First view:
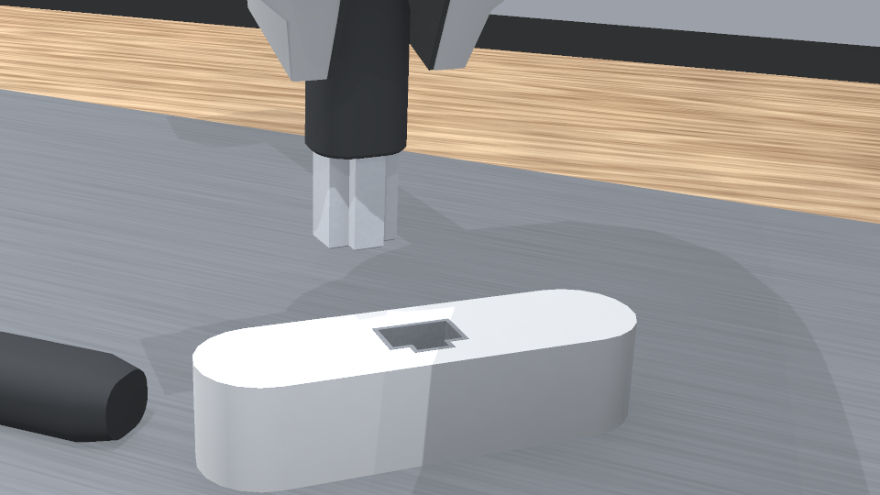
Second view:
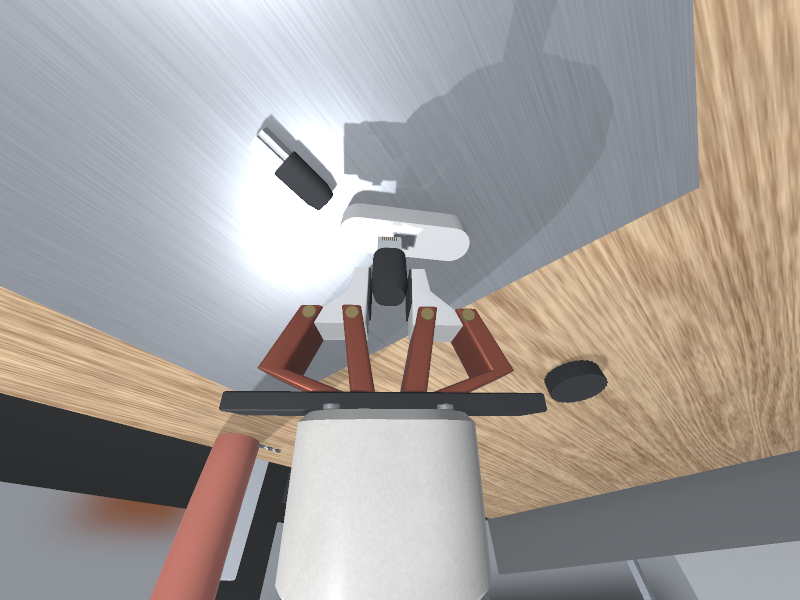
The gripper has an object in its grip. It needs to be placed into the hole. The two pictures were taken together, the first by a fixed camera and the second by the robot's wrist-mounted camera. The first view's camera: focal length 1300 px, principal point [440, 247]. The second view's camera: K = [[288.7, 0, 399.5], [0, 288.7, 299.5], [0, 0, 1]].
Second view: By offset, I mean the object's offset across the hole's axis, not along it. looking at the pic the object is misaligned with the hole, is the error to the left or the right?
to the left

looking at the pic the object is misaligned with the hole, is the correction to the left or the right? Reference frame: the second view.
to the right

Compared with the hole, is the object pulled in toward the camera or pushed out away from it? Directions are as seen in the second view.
Pulled in

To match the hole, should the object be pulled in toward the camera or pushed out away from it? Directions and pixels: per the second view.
Pushed out

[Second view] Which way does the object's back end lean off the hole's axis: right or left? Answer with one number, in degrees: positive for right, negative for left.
0

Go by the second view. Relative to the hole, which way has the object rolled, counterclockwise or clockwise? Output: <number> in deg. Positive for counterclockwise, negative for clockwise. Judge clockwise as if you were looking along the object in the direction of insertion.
5

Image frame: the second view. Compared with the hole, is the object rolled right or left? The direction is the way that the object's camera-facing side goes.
left
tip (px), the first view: [354, 238]
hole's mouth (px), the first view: [420, 333]
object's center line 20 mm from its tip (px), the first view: [356, 115]
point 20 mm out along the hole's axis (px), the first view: [424, 216]
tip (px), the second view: [389, 242]
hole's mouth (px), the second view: [404, 239]
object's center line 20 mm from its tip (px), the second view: [389, 264]
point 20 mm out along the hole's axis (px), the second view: [405, 259]
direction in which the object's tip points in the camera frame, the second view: [-0.03, -0.67, 0.74]
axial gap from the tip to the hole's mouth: 15.2 mm
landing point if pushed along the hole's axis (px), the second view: [389, 227]
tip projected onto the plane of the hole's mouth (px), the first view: [353, 325]
